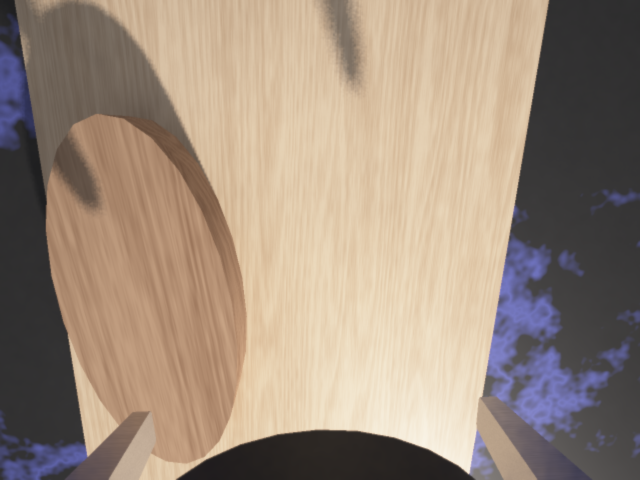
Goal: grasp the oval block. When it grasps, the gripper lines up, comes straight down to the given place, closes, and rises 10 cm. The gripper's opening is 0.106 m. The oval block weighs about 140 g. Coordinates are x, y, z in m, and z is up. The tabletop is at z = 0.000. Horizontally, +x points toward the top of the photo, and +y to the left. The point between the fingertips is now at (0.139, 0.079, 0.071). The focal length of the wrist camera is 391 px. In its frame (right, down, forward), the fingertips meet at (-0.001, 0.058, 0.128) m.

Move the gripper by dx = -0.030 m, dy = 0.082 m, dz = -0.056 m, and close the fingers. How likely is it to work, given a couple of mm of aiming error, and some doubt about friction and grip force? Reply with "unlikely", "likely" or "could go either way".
likely
